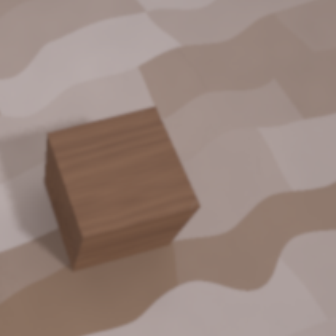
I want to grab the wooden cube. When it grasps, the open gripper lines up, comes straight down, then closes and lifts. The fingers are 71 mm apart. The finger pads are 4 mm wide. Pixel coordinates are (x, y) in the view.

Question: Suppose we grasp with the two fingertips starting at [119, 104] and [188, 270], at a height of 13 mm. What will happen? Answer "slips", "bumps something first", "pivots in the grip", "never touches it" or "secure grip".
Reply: secure grip
